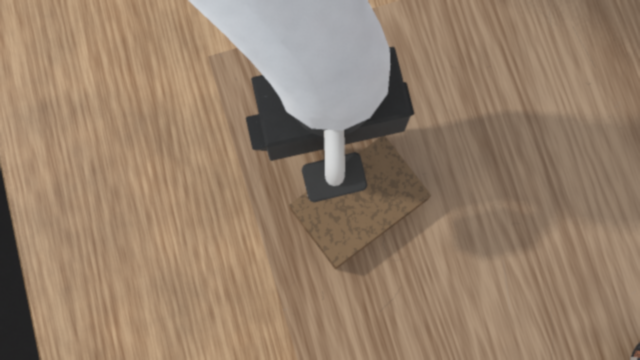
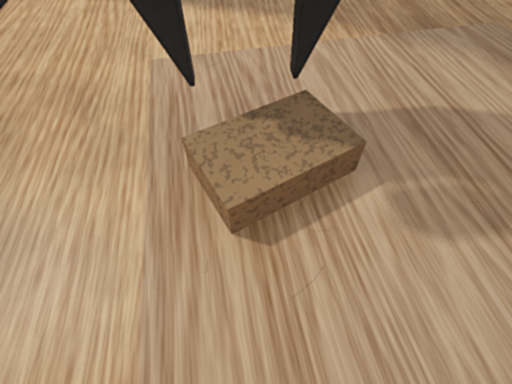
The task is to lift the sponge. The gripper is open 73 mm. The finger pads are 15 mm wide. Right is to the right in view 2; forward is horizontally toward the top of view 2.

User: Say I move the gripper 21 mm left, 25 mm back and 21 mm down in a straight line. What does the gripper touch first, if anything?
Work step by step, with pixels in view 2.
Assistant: Path of the gripper's tip: [243, 77] to [216, 121]
Height above the table: 37 mm to 16 mm
After 18 mm, a finger hits the sponge at [283, 98].
Answer: The sponge
